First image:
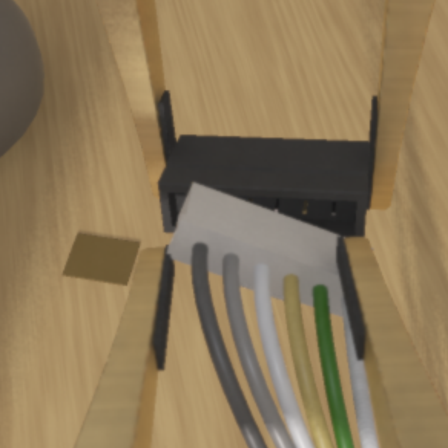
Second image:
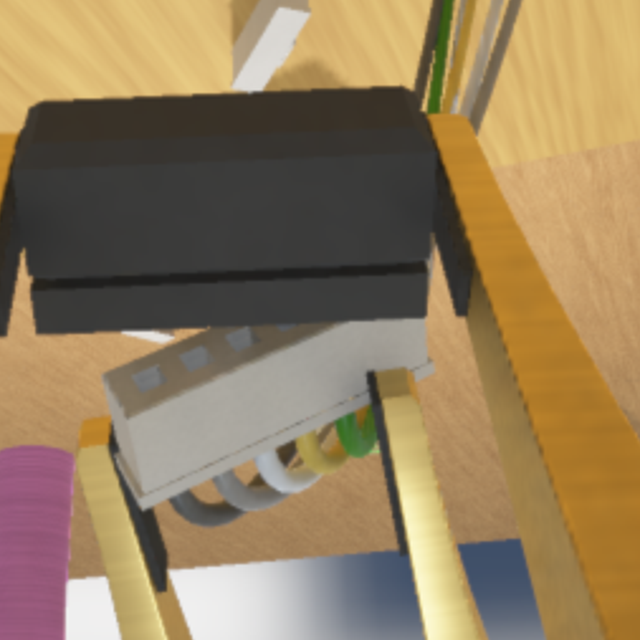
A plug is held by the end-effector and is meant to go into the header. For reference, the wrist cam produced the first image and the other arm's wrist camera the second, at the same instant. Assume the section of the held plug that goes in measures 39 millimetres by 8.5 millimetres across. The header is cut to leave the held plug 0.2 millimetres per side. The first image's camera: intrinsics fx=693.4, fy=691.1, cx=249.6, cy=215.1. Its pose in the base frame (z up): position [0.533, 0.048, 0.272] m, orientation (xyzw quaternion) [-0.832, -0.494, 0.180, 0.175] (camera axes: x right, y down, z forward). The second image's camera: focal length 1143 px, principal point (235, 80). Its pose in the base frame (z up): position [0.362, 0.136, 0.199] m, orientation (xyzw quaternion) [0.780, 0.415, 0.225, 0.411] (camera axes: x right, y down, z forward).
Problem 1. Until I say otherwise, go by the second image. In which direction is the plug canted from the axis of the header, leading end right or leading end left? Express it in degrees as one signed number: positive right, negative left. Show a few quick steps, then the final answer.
Leading end at (265, 328)
10 mm back along its center line: (274, 391)
If it were straight, that would be at (266, 392)
The difference has a component of 7.9 px right
At about 8.14 px/mm, that's 7.9 / 8.14 = 1.0 mm
Its tail end leans asin(1.0 / 10) = 6° that way, so its leading end points left
=> -6
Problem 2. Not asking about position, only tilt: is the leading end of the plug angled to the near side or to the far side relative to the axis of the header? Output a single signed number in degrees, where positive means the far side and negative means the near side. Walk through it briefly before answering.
Leading end at (265, 328)
10 mm back along its center line: (274, 391)
If it were straight, that would be at (266, 392)
The difference has a component of 0.1 px to the far side
At about 5.79 px/mm, that's 0.1 / 5.79 = 0.0 mm
Its tail end leans asin(0.0 / 10) = 0° that way
=> 0
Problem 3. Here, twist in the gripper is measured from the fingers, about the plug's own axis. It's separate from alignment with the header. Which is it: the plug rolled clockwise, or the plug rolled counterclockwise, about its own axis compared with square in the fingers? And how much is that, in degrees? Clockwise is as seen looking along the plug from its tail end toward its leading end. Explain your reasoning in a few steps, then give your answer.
Across its leading end, its midline runs from (112, 394) to (403, 269)
Square in the fingers, that would run from (103, 347) to (429, 310)
So it's rolled about 25° clockwise
=> Clockwise, 25°
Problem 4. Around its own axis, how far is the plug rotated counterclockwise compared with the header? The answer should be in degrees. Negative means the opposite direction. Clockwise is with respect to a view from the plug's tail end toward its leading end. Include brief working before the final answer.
Across its leading end, its midline runs from (112, 394) to (403, 269)
Matched to the header, that would run from (103, 348) to (428, 309)
So it's rolled about 24° clockwise
=> -24
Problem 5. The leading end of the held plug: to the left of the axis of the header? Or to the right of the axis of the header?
Right
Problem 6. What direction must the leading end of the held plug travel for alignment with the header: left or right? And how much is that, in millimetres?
Left, 3.9 mm
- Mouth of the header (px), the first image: (261, 214)
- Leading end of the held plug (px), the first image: (276, 230)
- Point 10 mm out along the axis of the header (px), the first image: (254, 242)
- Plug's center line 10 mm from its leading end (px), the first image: (276, 261)
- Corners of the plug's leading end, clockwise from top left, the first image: (193, 181), (372, 246), (353, 276), (179, 214)
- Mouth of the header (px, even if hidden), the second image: (230, 292)
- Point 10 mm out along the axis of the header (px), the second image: (233, 358)
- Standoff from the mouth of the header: 5.7 mm
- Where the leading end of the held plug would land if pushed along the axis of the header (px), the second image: (264, 290)
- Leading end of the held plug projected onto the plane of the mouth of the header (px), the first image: (279, 215)
